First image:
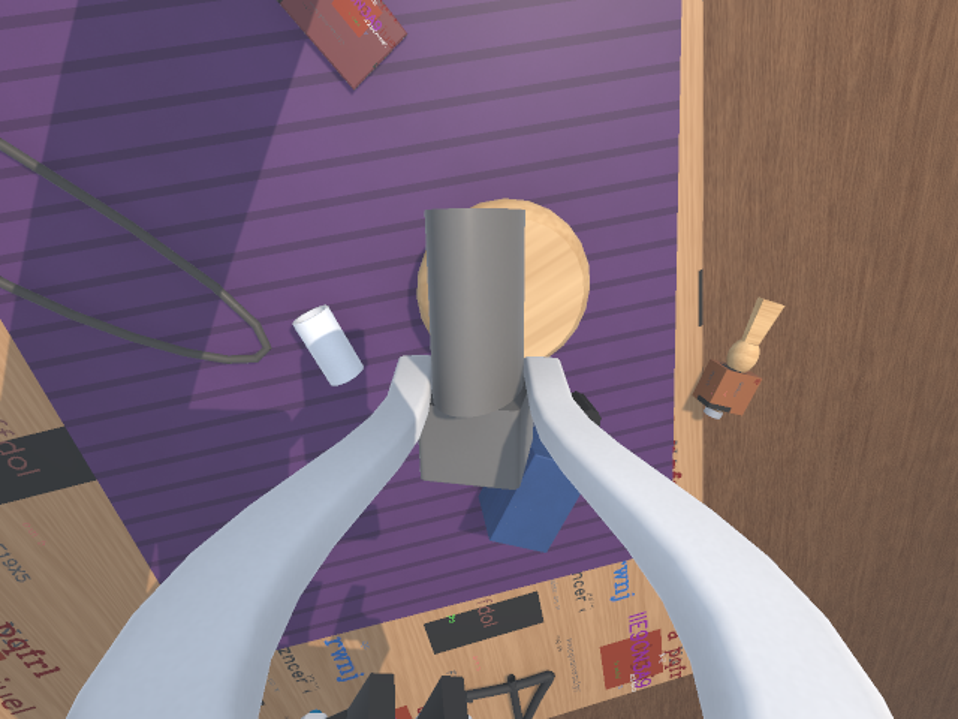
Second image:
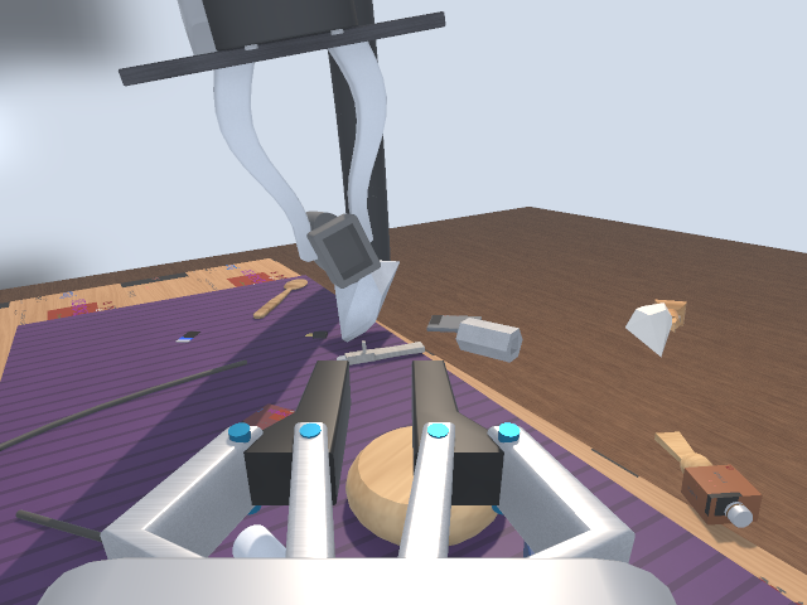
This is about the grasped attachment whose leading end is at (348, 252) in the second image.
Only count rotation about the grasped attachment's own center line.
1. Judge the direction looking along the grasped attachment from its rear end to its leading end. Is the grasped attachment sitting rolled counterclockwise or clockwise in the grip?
Clockwise
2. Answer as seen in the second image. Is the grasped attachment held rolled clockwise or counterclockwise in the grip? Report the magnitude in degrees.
13 degrees counterclockwise
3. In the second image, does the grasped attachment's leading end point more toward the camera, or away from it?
Toward
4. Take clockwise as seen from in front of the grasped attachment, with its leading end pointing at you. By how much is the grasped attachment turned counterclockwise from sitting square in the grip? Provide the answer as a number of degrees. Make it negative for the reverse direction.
13
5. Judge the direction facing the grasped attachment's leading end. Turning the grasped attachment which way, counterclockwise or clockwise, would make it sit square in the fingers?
Clockwise
